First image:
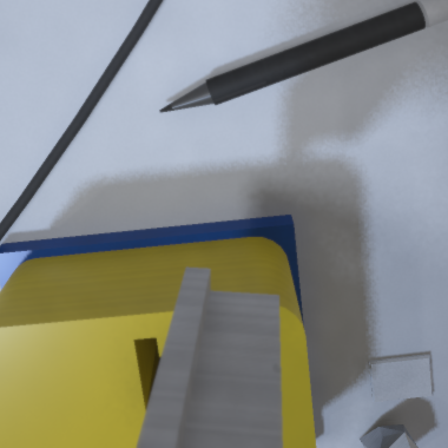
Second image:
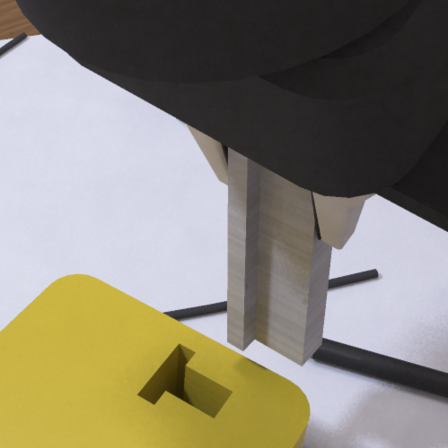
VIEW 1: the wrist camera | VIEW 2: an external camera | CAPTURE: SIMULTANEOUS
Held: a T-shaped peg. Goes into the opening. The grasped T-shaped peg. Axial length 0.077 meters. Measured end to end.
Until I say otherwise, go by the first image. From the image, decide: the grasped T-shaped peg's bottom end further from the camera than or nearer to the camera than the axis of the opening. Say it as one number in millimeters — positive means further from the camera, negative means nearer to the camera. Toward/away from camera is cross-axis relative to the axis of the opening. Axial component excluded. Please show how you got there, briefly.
The first image: tip at (232, 311), opening at (181, 372)
The second image: tip at (279, 337), opening at (190, 386)
Let g be the gap along the axis, d the offset away from the first image's camera, and s the offset to the right in the first image
s ≈ 12.0 mm
In the first image it looks -13.9 mm out along the axis: 0.62 g + 0.78 d - 0.05 s = -13.9
In the second image it looks 15.9 mm out along the axis: 0.58 g - 0.65 d - 0.49 s = 15.9
Solving: g = 9.8 mm, d = -24.8 mm
=> -24.8

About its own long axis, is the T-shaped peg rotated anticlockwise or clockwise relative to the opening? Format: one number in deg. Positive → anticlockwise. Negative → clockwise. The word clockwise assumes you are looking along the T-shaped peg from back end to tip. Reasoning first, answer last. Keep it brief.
Across its tip, its midline runs from (186, 308) to (278, 314)
Matched to the opening, that would run from (186, 313) to (278, 309)
So it's rolled about 7° clockwise
=> -7

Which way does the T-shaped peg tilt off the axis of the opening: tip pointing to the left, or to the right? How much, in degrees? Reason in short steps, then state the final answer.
Tip at (232, 311)
30 mm back along its center line: (221, 406)
If it were straight, that would be at (235, 406)
The difference has a component of 14.1 px to the left
At about 5.42 px/mm, that's 14.1 / 5.42 = 2.6 mm
Its back end leans asin(2.6 / 30) = 5° that way, so its tip points to the right
=> 5° right

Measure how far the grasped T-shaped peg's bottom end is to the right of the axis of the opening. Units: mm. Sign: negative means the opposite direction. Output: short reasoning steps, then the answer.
Tip at (232, 311), opening at (181, 372)
Gap along the axis ≈ 9.8 mm
Pushed straight in, it lands at (231, 289)
Its miss has a component of 47.0 px to the right
Scale that way ≈ 3.91 px/mm
Offset = 47.0 / 3.91 = 12.0 mm
=> 12.0

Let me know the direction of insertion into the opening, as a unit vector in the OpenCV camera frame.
[0.03, -0.22, 0.98]

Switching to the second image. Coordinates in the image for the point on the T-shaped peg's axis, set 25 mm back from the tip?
(283, 274)

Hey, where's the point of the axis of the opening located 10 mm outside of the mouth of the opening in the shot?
(192, 364)

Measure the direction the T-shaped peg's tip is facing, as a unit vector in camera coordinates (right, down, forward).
[0.03, 0.80, 0.59]

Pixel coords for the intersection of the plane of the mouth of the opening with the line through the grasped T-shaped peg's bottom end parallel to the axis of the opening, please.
(275, 358)

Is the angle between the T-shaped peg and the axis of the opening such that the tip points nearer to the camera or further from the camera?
Nearer

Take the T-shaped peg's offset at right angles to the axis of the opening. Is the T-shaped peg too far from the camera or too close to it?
Too far from the camera, by 14.6 mm.
